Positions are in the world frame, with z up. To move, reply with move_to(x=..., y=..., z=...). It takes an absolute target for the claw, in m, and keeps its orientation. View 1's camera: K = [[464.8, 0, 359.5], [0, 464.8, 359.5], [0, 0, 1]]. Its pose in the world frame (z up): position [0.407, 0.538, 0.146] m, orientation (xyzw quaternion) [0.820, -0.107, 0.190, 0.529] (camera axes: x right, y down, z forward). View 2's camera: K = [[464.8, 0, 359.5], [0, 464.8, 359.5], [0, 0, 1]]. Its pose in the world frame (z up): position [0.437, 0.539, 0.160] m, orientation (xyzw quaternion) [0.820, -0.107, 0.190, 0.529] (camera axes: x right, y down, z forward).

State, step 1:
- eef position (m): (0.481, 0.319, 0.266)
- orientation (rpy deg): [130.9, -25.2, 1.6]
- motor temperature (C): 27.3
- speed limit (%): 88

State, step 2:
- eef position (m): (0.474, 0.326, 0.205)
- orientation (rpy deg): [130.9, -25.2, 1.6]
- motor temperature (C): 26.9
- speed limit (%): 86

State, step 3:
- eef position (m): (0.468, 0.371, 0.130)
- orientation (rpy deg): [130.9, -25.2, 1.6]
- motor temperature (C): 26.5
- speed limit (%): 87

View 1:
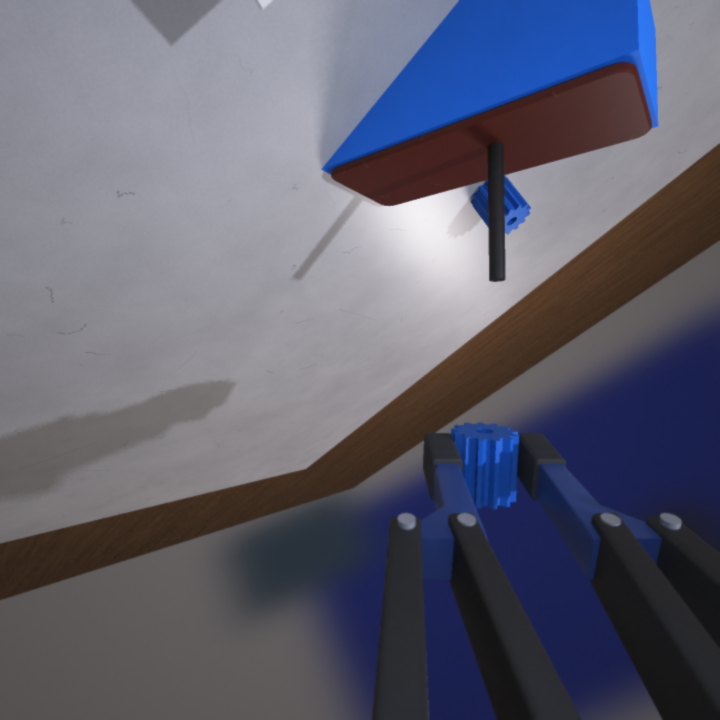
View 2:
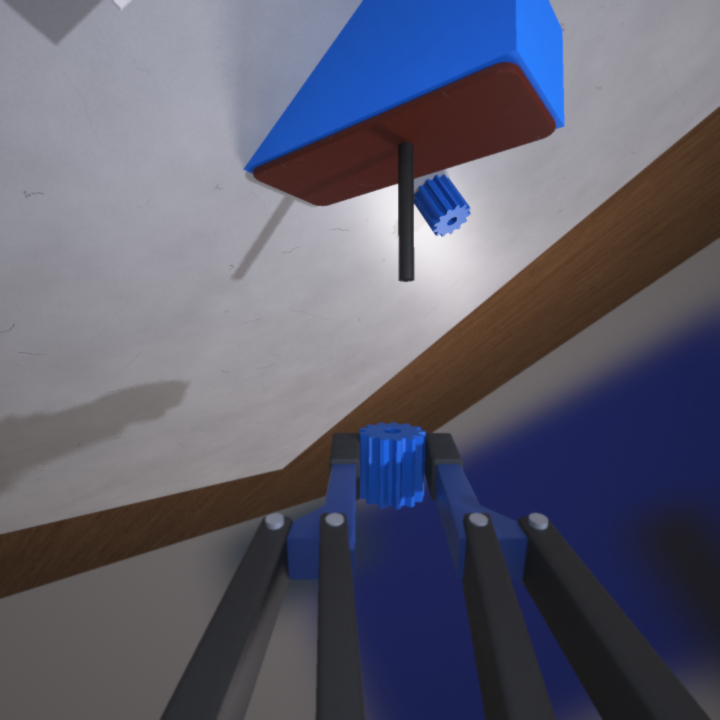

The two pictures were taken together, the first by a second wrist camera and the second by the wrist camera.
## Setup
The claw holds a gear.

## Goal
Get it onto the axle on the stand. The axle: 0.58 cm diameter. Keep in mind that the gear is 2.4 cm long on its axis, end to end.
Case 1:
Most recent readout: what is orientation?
[130.9, -25.2, 1.6]

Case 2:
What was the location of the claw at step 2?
(0.474, 0.326, 0.205)

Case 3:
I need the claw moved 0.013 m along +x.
move_to(x=0.481, y=0.371, z=0.130)
